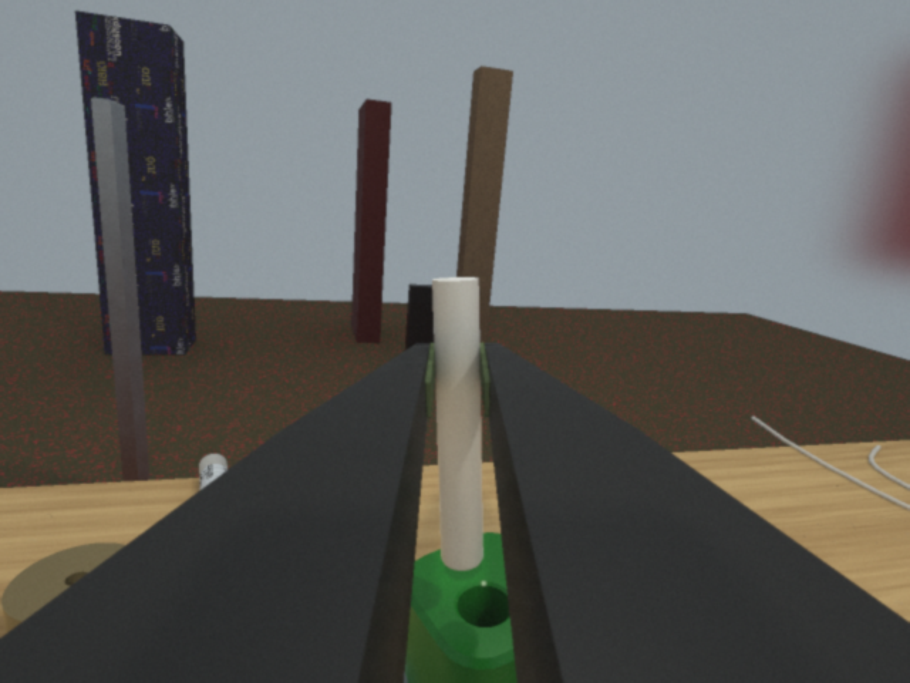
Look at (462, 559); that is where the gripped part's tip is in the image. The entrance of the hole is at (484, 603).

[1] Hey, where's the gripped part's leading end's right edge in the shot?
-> (481, 559)

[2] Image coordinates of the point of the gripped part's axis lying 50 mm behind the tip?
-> (457, 371)

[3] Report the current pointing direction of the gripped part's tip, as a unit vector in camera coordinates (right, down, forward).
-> [0.02, 0.98, 0.18]

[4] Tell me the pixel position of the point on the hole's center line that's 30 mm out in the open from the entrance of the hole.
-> (485, 508)

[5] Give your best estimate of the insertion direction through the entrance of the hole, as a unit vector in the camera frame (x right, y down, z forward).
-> [0.01, 0.95, 0.31]

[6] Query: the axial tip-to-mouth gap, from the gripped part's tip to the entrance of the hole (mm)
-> 16.1 mm

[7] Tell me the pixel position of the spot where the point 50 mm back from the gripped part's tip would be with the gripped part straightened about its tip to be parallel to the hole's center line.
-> (461, 379)

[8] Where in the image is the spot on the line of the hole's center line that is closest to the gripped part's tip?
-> (484, 554)

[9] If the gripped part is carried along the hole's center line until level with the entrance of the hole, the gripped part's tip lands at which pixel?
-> (462, 608)

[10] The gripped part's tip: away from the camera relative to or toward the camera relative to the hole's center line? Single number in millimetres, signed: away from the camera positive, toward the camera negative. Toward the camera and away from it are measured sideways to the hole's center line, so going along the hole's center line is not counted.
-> -2.1

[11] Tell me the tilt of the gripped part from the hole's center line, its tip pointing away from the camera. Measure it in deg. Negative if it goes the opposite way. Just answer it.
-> -8

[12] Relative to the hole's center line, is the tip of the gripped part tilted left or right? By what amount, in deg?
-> right, 1 degree
